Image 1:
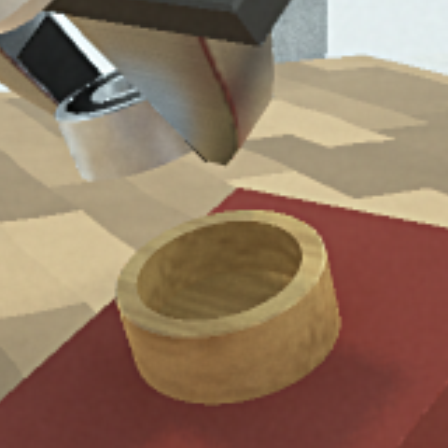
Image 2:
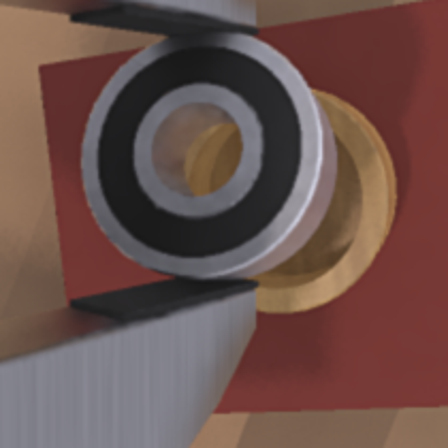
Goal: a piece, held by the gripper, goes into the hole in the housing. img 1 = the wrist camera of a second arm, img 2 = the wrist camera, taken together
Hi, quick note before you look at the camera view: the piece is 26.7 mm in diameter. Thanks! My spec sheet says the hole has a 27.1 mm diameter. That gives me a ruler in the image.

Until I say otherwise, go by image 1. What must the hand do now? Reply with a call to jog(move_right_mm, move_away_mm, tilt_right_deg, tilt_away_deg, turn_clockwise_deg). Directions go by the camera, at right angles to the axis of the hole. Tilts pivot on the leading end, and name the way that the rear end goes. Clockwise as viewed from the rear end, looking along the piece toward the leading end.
jog(3.7, -5.1, 7, -11, 0)
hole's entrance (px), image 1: (218, 268)
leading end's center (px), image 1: (158, 139)
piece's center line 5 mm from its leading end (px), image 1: (146, 110)
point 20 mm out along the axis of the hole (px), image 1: (189, 162)
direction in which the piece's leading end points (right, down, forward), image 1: [0.39, 0.87, 0.31]
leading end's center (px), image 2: (225, 165)
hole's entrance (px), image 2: (272, 198)
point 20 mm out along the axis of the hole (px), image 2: (230, 215)
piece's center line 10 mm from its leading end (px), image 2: (197, 149)
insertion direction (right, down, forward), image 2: [0.24, -0.02, 0.97]
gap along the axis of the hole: 2.2 cm
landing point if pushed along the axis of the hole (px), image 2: (273, 156)
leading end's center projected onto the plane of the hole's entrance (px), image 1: (191, 257)

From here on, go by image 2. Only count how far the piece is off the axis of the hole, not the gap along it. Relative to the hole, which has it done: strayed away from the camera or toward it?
toward

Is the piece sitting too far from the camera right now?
No

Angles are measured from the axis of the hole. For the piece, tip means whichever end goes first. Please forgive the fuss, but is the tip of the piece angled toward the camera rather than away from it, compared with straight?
No

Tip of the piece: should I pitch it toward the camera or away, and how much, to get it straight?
Toward, 5°
